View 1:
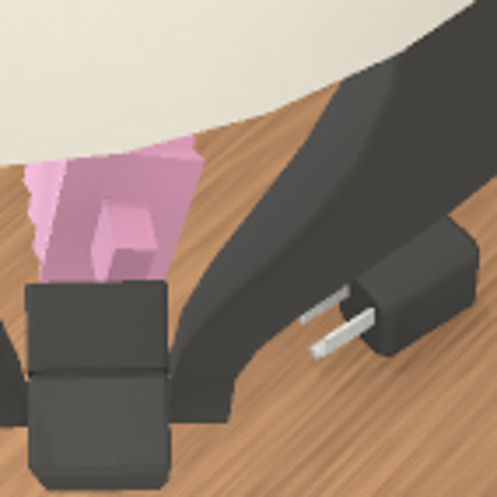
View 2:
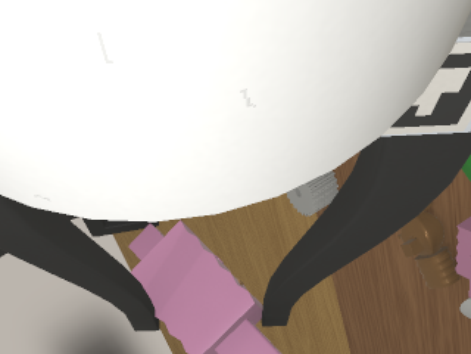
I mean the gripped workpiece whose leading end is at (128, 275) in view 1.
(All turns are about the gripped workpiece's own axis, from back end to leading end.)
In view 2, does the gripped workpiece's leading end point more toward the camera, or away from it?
away
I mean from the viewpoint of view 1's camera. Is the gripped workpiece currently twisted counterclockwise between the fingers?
no
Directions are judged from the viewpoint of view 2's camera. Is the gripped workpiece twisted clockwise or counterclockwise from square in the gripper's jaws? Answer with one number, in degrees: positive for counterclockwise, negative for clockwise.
18
